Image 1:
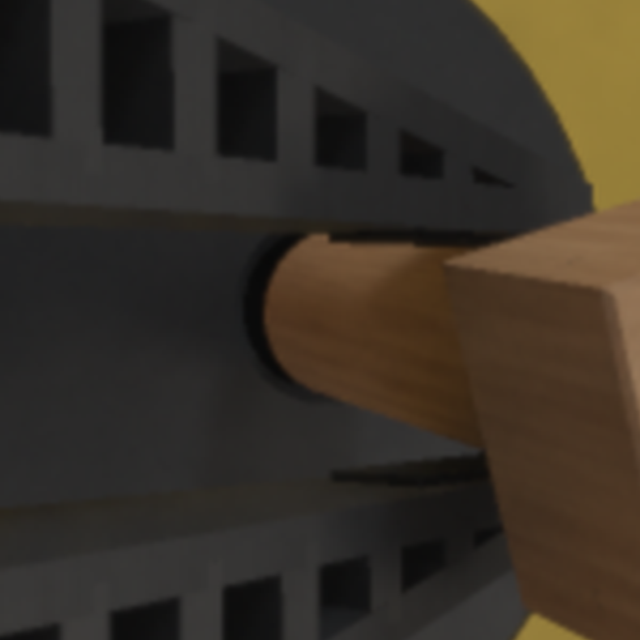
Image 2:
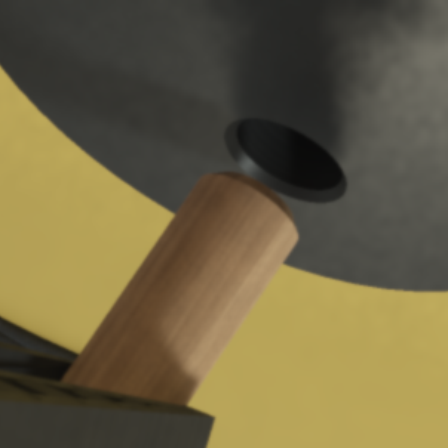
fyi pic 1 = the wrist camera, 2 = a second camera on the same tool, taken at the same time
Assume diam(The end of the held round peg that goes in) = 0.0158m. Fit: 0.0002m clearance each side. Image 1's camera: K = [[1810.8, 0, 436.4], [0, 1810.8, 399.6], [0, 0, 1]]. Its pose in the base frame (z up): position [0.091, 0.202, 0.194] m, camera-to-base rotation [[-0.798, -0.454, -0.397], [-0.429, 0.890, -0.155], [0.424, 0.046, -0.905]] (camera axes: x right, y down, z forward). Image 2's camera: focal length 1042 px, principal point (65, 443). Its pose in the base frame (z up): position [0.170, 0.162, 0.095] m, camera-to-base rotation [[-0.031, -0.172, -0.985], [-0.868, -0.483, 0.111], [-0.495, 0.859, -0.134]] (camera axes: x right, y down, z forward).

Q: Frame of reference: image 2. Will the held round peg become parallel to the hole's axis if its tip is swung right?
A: no

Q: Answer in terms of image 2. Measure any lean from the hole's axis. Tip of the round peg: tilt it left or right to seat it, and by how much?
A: Left by 4°

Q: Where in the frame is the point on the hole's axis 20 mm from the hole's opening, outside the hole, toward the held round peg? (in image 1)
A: (407, 309)

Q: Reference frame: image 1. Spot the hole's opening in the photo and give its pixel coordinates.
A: (324, 309)

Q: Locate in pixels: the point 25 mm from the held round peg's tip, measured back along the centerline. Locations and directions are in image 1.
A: (450, 337)

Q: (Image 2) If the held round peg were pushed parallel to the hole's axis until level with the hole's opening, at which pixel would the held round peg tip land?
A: (280, 154)

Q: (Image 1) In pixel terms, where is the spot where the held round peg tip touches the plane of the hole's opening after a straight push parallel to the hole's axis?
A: (308, 309)

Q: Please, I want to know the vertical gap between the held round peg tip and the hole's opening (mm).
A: 7

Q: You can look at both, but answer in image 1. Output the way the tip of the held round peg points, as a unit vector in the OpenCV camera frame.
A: [-0.42, -0.14, 0.90]

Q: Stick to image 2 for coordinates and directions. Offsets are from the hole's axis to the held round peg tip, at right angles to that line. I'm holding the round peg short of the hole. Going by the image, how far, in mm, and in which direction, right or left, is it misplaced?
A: 1 mm, left

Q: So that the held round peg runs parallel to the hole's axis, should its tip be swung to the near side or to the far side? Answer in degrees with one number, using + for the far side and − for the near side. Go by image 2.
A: +3

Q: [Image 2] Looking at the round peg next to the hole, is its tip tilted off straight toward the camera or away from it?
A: Its tip is tilted off toward the camera.

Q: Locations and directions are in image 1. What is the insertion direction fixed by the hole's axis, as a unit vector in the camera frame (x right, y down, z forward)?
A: [-0.42, -0.05, 0.90]

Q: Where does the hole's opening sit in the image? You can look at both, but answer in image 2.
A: (284, 162)

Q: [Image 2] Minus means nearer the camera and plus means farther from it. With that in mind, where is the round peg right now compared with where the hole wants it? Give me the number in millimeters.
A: -1 mm

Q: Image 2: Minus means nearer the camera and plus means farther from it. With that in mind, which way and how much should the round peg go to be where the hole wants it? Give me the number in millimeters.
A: +1 mm

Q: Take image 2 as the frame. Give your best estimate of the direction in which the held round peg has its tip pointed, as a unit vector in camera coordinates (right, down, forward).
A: [0.56, -0.82, 0.08]

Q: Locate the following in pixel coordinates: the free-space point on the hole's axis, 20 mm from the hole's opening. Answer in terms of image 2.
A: (215, 282)

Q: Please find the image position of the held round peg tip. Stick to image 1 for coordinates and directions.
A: (336, 309)

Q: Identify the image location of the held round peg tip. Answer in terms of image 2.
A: (255, 199)
